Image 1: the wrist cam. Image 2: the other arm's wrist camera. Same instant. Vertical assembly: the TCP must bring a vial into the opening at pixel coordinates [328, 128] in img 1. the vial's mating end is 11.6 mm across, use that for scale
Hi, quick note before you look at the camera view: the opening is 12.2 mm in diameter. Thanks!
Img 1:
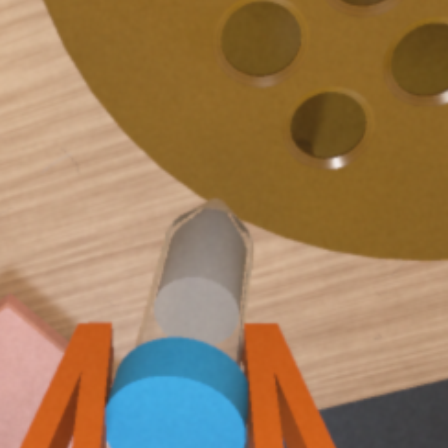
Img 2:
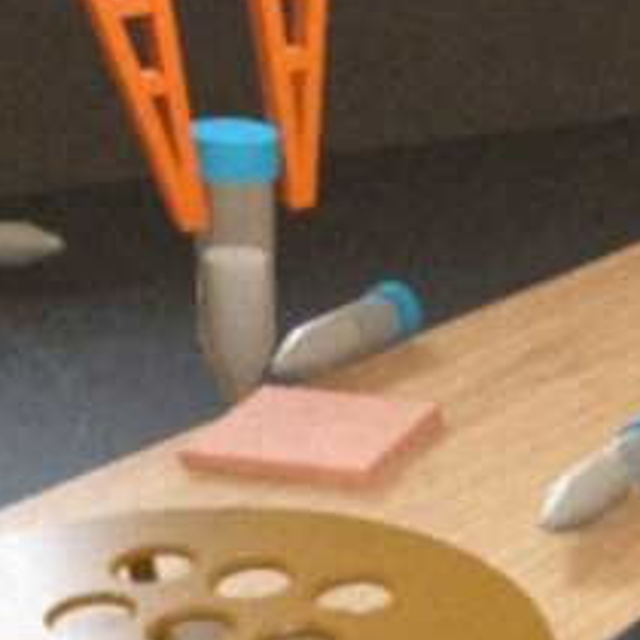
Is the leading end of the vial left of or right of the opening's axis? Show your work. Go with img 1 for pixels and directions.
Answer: Tip at x=216, y=207, opening at x=328, y=128
Gap along the axis ≈ 24.7 mm
Pushed straight in, it lands at x=214, y=122
Its miss has a component of 112.9 px left
Scale that way ≈ 6.32 px/mm
Offset = 112.9 / 6.32 = 17.9 mm
Final answer: Left

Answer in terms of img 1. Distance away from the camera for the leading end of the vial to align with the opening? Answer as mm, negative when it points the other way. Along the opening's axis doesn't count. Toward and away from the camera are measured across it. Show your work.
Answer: Img 1: tip at x=216, y=207, opening at x=328, y=128
Img 2: tip at x=238, y=401, opening at x=154, y=562
Let g be the gap along the axis, d the offset away from img 1's camera, and s the offset to the right in img 1
s ≈ -17.9 mm
In img 1 it looks 6.7 mm out along the axis: 0.49 g + 0.86 d + 0.11 s = 6.7
In img 2 it looks 24.0 mm out along the axis: 0.91 g + 0.38 d - 0.18 s = 24.0
Solving: g = 24.4 mm, d = -3.8 mm
Final answer: 3.8

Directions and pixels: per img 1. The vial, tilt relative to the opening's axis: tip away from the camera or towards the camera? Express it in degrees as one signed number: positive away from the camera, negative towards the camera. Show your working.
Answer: Tip at x=216, y=207
30 mm back along its center line: x=190, y=342
If it were straight, that would be at x=219, y=357
The difference has a component of 16.2 px towards the camera
At about 6.86 px/mm, that's 16.2 / 6.86 = 2.4 mm
Its tail end leans asin(2.4 / 30) = 5° that way, so its tip points away from the camera
Final answer: 5

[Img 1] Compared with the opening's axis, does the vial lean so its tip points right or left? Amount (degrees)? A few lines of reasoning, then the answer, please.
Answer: Tip at x=216, y=207
30 mm back along its center line: x=190, y=342
If it were straight, that would be at x=219, y=357
The difference has a component of 26.0 px left
At about 9.05 px/mm, that's 26.0 / 9.05 = 2.9 mm
Its tail end leans asin(2.9 / 30) = 6° that way, so its tip points right
Final answer: Right, 6 degrees
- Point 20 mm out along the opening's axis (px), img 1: x=344, y=196
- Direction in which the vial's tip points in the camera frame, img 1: [0.12, -0.52, 0.85]
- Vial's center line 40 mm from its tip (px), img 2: x=233, y=157
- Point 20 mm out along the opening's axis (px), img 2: x=133, y=451
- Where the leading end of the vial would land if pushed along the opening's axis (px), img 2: x=259, y=537

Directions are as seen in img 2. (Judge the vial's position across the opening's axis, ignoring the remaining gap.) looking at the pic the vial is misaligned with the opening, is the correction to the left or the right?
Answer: to the left

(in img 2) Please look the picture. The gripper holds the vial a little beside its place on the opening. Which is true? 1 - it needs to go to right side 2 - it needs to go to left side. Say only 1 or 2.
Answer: 2

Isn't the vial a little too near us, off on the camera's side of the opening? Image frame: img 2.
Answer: No
